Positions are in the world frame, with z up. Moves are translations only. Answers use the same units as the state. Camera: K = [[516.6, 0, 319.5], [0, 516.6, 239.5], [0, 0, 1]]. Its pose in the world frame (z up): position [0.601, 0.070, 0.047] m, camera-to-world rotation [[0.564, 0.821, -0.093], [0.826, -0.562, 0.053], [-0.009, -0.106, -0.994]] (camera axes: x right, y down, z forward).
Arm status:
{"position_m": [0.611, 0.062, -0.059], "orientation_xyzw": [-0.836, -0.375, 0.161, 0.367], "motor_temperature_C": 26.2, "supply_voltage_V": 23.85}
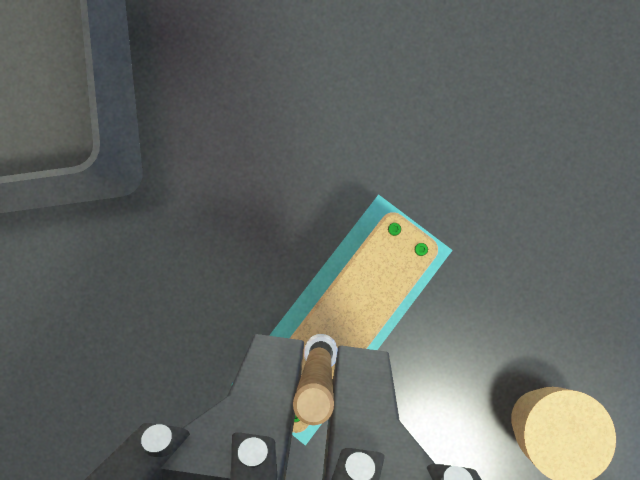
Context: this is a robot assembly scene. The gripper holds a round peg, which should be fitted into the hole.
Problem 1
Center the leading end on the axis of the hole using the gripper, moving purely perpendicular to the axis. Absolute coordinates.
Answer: [0.611, 0.062, -0.059]
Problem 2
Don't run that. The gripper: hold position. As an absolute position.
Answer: [0.611, 0.062, -0.059]
